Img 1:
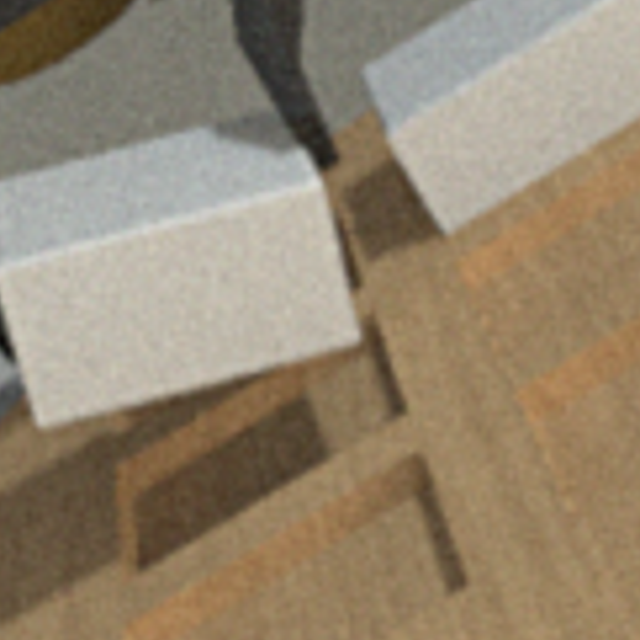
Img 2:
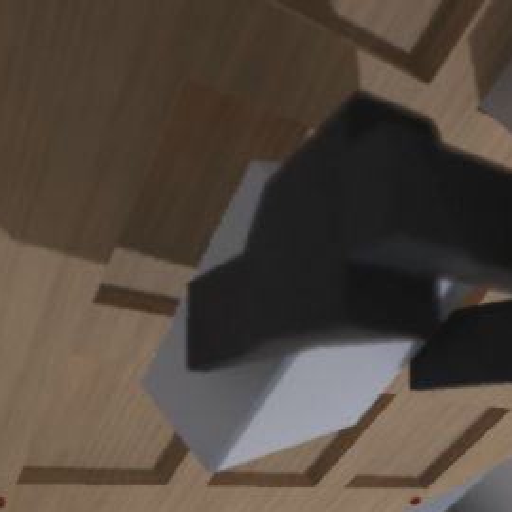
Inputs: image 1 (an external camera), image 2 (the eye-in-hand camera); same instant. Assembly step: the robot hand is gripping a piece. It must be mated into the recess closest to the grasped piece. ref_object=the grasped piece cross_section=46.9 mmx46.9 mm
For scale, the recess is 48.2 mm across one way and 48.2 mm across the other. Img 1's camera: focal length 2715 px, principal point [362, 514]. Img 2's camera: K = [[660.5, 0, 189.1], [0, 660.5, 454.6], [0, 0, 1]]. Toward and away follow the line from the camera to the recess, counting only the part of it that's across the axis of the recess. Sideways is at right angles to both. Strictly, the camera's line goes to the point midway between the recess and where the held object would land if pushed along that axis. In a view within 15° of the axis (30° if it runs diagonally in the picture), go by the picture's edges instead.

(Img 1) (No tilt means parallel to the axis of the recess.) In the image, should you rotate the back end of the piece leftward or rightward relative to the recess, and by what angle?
Leftward, 17.4°
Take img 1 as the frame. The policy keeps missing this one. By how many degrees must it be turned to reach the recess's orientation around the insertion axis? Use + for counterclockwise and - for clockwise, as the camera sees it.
-2.2°
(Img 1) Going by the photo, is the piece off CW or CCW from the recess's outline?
It's off 2.2° CCW.
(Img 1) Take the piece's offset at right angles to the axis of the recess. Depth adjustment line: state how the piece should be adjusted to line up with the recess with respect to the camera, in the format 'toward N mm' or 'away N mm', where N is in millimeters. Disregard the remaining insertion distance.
toward 1.7 mm
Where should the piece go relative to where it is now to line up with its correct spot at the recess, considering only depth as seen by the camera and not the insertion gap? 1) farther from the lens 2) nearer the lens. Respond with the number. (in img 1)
2
